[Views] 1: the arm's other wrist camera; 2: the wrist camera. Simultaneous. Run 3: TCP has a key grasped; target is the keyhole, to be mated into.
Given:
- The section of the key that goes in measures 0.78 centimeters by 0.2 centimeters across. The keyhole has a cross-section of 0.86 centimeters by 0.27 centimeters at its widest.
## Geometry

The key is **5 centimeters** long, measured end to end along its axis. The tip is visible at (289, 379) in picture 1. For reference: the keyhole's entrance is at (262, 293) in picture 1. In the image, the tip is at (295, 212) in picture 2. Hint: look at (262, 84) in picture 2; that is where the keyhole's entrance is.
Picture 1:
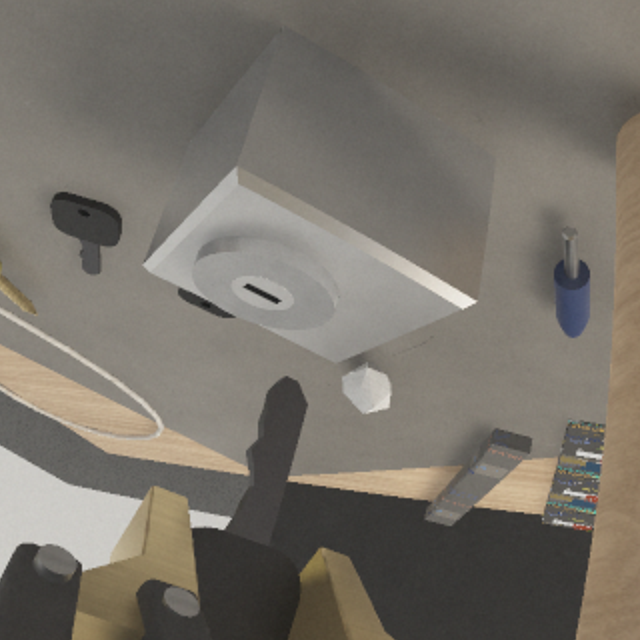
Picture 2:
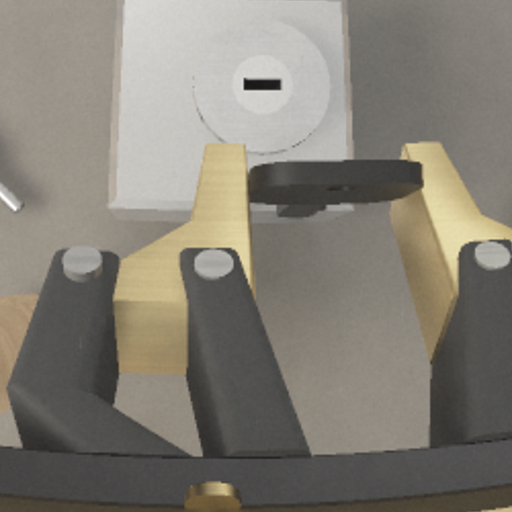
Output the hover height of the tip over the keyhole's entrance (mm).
28.7
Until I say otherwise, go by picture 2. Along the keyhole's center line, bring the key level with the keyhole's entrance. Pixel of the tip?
(275, 223)
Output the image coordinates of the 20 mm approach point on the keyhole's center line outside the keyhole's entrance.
(273, 60)
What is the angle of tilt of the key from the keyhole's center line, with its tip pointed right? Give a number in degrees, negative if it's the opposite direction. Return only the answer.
1
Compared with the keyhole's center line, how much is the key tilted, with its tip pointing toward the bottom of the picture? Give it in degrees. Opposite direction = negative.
1
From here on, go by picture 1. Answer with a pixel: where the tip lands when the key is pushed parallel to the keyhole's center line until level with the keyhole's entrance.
(329, 232)
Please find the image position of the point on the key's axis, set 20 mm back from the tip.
(255, 498)
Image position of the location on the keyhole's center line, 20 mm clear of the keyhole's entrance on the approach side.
(236, 378)
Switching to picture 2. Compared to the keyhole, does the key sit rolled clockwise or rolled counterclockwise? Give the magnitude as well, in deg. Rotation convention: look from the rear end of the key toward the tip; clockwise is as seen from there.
0°
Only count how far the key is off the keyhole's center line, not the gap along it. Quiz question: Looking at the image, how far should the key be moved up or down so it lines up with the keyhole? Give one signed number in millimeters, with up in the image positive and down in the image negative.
+31.8 mm
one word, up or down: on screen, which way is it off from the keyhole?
down
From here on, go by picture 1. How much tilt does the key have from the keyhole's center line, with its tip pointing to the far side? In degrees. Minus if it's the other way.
-1
